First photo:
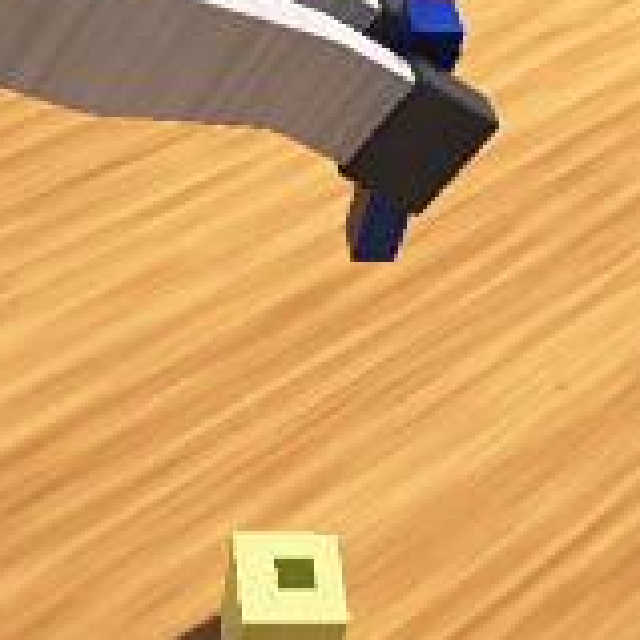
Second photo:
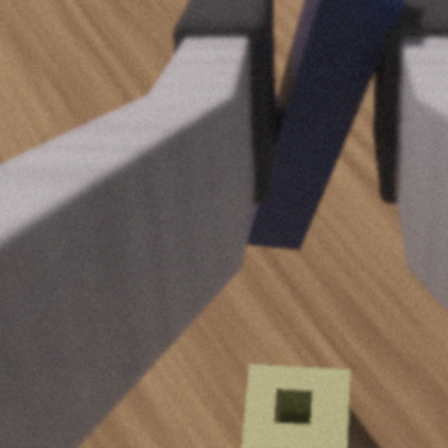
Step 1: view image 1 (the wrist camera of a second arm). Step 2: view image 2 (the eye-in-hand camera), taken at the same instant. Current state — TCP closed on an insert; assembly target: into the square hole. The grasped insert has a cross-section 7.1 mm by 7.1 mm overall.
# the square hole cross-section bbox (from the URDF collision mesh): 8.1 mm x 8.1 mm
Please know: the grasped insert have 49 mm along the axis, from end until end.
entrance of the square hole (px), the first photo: [295, 573]
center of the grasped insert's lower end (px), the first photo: [369, 244]
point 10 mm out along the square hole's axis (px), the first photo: [303, 541]
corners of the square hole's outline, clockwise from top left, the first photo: [273, 557], [313, 558], [317, 590], [277, 589]
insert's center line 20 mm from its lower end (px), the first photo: [394, 158]
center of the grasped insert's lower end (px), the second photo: [274, 224]
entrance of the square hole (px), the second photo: [293, 406]
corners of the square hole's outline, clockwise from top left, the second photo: [276, 388], [312, 390], [310, 425], [273, 423]
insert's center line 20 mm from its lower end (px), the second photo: [302, 142]
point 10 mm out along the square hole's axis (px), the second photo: [291, 393]
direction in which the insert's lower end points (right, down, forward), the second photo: [-0.21, 0.59, 0.78]
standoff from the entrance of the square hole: 83 mm
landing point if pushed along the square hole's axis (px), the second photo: [294, 405]
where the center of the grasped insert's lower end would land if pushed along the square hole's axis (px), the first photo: [296, 574]

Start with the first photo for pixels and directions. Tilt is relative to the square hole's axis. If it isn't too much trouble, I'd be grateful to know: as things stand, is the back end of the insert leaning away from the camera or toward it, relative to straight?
Toward

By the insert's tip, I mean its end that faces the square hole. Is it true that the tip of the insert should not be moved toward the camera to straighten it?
No

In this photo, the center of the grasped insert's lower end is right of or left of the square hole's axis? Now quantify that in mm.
0 mm

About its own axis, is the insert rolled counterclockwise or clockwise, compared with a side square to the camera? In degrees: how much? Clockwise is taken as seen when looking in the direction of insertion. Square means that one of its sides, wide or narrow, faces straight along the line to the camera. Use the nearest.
Can't tell exactly from this view: probably between 5° counterclockwise and 40° counterclockwise. I'd look again from closer, or from another side.

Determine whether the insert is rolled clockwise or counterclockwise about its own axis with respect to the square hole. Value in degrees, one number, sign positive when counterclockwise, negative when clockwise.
3

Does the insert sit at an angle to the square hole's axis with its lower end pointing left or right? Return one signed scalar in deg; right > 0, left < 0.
-3
